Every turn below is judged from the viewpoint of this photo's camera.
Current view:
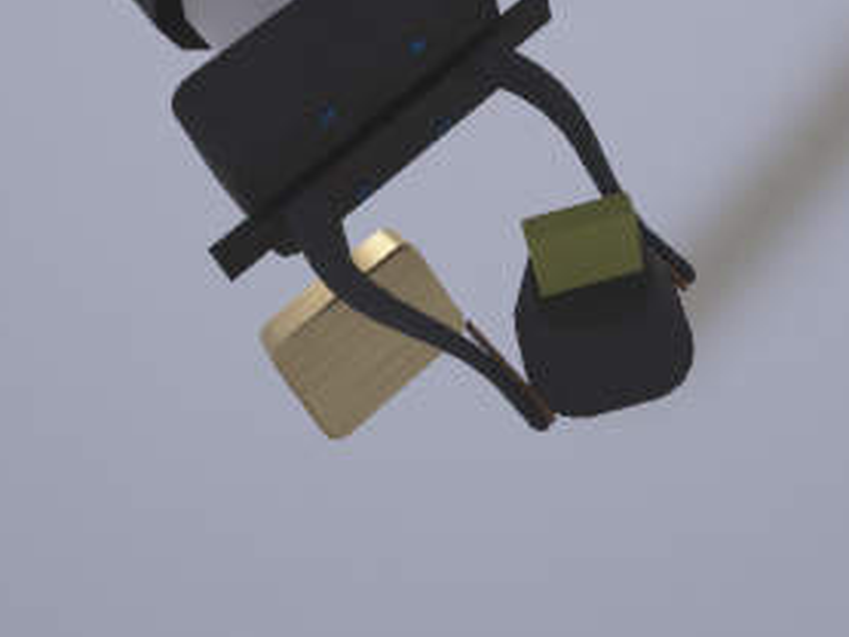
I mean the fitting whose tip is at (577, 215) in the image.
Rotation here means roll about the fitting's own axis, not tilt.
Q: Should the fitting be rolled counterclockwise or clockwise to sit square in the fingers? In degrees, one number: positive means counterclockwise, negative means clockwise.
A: 29

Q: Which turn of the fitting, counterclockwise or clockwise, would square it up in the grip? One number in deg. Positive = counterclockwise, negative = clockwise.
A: 29
